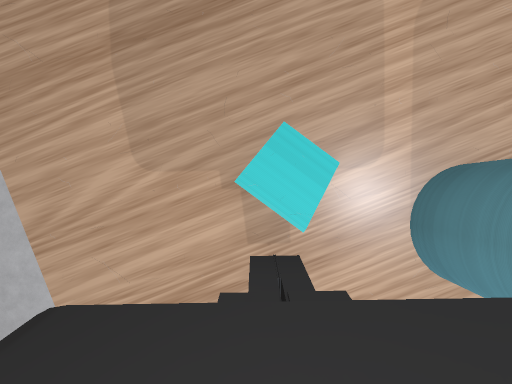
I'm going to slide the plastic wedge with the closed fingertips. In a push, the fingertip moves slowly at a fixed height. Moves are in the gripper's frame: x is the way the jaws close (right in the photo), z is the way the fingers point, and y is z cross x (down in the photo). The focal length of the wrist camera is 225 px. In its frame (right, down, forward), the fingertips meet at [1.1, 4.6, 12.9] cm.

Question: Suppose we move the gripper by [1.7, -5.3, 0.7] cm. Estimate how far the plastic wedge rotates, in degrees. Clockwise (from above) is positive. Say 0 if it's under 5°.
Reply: -45
